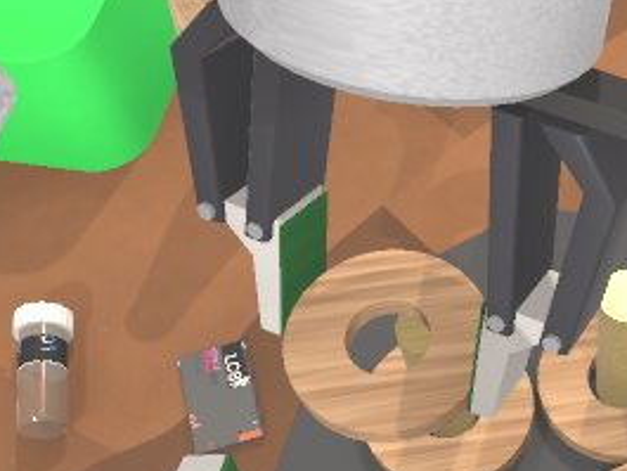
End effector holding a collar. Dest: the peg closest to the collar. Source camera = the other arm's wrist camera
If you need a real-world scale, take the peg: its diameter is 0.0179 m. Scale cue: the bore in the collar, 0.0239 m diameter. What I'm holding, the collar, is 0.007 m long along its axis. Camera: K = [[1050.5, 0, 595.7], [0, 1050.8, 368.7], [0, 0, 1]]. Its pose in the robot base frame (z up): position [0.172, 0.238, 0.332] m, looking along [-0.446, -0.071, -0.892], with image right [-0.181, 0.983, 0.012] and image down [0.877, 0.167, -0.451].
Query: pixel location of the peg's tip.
(426, 327)
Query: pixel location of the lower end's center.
(392, 349)
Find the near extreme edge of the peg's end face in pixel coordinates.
(434, 352)
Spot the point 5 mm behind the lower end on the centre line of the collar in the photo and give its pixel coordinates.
(389, 341)
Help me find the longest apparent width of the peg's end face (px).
62
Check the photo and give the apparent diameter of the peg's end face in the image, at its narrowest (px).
53
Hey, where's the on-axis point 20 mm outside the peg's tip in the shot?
(416, 291)
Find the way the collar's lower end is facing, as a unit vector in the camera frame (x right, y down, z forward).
[-0.01, 0.45, 0.89]
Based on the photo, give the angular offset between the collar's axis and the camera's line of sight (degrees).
30
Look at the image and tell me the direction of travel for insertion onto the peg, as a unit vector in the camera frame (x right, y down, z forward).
[-0.01, 0.45, 0.89]
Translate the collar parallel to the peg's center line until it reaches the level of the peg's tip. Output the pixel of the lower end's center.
(393, 352)
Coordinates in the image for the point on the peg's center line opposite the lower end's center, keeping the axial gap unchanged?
(425, 323)
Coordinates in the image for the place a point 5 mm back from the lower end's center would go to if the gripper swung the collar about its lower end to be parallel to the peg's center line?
(389, 341)
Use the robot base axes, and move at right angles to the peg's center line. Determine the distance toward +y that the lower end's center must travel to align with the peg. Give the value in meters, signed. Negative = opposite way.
0.0071
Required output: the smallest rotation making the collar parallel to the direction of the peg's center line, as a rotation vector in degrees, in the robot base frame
[0, 0, 0]
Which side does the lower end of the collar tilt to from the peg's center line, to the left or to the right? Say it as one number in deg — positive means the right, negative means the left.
0
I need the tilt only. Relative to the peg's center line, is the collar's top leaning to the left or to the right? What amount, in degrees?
0°
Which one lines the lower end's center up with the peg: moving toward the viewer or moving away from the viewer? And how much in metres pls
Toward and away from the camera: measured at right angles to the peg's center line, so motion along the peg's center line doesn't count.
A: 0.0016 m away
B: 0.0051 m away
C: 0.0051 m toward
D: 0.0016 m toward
B
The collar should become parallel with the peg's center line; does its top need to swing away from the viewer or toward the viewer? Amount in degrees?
0°
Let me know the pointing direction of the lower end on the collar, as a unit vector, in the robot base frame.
[0.00, 0.00, -1.00]
